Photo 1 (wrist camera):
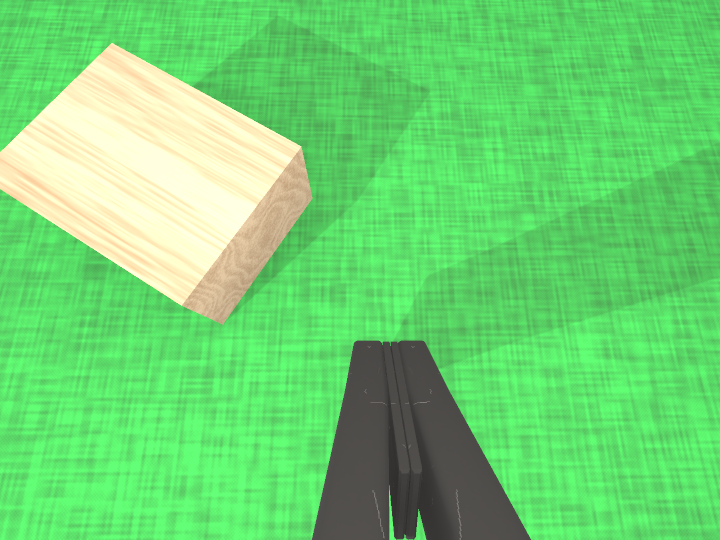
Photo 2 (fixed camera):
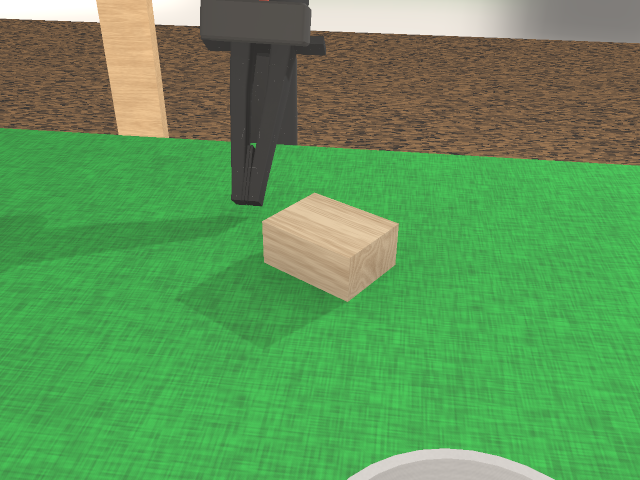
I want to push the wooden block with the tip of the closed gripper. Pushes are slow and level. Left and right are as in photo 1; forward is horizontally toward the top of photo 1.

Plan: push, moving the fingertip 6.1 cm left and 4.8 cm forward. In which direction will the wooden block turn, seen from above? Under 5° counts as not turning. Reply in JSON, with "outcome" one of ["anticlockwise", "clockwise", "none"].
{"outcome": "none"}

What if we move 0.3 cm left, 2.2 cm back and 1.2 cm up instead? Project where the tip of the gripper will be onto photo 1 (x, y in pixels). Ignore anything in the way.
[382, 467]

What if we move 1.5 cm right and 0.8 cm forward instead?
[443, 339]
